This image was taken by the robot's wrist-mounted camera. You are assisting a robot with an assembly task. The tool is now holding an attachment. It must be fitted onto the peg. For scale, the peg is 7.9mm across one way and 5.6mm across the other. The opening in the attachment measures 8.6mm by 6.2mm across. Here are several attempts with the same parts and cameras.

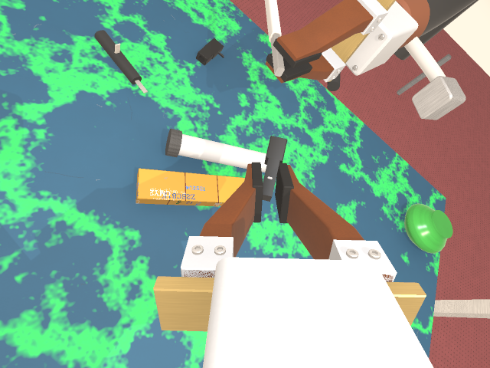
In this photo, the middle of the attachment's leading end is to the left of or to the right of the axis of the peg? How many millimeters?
Left, 6 mm
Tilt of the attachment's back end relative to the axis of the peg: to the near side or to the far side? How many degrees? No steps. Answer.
Far side, 7°
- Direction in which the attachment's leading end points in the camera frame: [0.23, -0.94, 0.25]

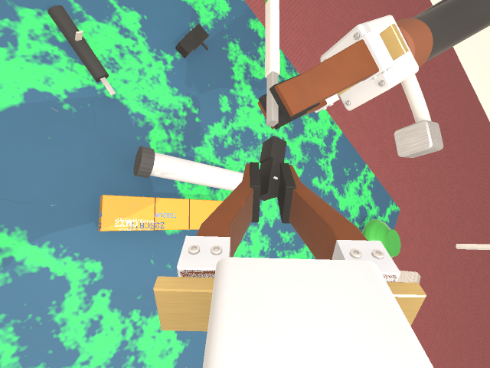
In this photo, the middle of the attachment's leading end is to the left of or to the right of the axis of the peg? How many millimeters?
Right, 1 mm
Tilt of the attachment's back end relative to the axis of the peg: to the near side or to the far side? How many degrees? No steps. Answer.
Near side, 6°
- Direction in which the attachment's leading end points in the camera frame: [0.18, -0.93, 0.33]

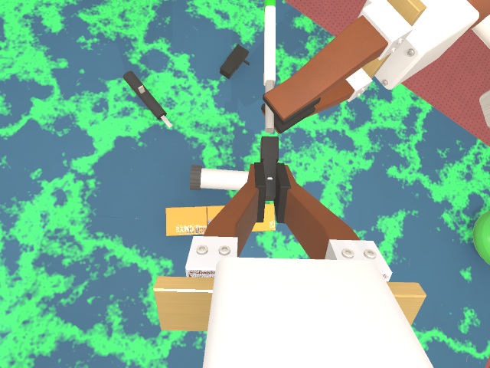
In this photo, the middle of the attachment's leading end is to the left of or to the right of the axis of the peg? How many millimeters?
0 mm
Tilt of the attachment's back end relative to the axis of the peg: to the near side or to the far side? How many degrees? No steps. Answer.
0°
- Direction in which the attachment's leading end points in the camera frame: [0.04, -0.97, 0.23]

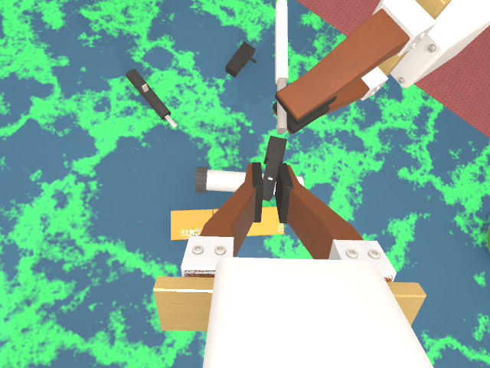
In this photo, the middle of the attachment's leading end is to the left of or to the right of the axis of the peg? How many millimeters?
Left, 3 mm
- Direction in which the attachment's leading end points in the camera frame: [0.22, -0.95, 0.22]

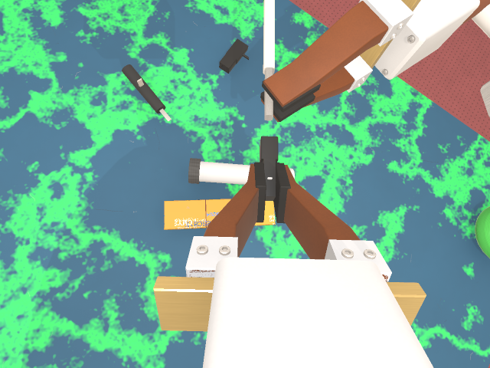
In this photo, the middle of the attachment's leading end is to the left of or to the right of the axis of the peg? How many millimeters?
0 mm
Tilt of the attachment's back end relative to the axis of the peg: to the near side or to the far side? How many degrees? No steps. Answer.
0°
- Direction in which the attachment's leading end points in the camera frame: [0.02, -0.97, 0.24]

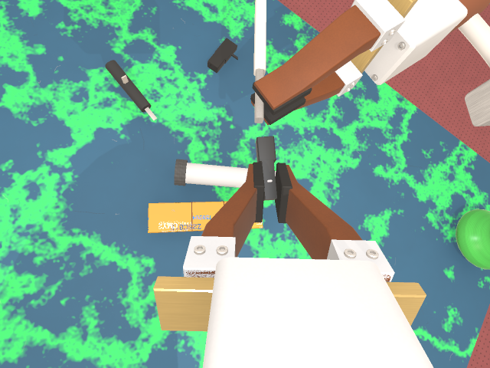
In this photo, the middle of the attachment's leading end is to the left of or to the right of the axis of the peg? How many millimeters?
Right, 4 mm
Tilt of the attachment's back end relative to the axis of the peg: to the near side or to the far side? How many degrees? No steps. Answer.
Far side, 8°
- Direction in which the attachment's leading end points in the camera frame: [-0.08, -0.99, 0.11]

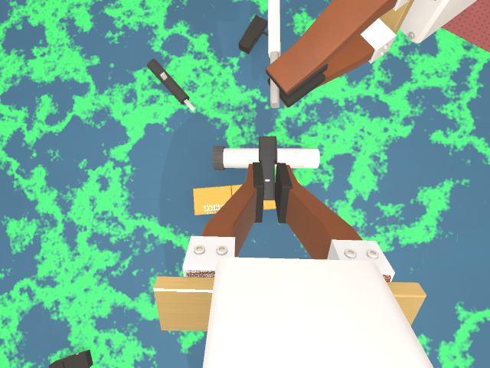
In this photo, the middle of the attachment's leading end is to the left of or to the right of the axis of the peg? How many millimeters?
Left, 5 mm
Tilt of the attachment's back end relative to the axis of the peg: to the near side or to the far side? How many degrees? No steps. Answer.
0°
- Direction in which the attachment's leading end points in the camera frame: [0.01, -0.99, 0.14]

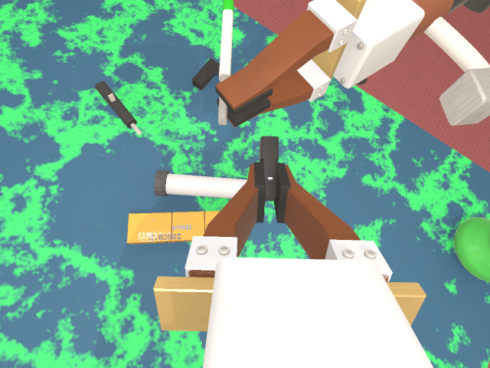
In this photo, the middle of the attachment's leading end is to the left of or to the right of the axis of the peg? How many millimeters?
Right, 31 mm
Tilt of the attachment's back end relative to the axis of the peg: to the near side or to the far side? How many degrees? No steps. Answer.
Far side, 6°
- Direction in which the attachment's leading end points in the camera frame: [0.02, -0.97, 0.24]
